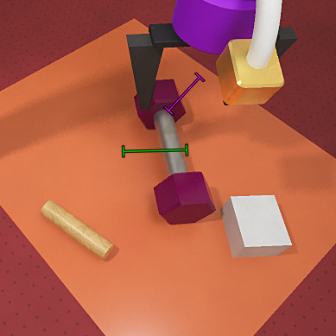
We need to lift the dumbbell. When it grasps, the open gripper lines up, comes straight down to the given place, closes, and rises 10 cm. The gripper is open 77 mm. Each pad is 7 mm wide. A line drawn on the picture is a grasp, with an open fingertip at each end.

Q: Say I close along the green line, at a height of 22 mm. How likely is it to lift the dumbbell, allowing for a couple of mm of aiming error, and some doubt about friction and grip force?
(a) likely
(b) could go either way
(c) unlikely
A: a
